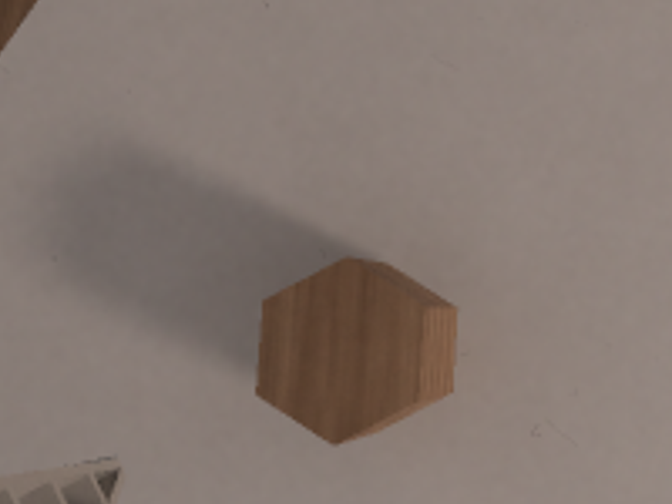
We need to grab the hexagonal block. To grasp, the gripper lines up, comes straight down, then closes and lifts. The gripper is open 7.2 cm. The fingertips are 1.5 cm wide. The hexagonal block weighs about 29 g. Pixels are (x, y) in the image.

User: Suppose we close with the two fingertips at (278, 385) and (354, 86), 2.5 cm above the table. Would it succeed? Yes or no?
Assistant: No
